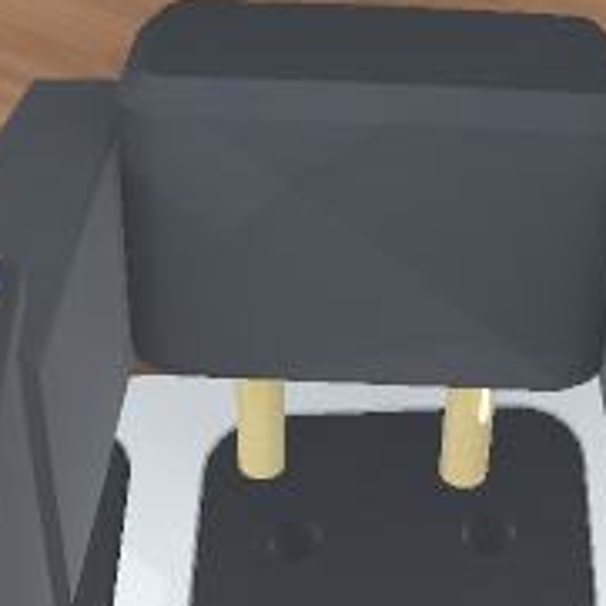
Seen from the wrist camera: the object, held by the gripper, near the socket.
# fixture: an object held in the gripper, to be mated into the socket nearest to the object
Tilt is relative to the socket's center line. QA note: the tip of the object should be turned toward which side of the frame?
Right
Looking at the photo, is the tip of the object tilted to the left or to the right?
To the left.
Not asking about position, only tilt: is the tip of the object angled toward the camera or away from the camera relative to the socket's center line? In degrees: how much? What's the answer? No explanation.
Toward, 13°
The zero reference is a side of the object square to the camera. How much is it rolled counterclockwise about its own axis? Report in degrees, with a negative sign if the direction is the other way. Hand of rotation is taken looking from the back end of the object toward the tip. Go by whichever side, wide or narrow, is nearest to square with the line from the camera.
0
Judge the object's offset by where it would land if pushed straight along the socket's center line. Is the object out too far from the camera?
Yes
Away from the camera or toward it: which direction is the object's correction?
Toward the camera.
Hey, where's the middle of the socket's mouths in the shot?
(390,536)
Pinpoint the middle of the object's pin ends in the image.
(362,471)
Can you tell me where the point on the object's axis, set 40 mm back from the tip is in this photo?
(378,89)
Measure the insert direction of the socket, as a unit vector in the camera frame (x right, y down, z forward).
[0.10, 0.62, 0.78]
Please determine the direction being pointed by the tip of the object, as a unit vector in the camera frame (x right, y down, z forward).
[-0.03, 0.80, 0.60]
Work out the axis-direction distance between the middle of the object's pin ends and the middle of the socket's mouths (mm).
8.0 mm
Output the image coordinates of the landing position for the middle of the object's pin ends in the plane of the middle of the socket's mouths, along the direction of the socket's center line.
(370,517)
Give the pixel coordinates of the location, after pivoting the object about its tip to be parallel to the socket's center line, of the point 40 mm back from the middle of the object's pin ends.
(308,165)
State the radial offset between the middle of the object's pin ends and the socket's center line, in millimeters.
3.1 mm
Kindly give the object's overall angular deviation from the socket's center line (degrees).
16°
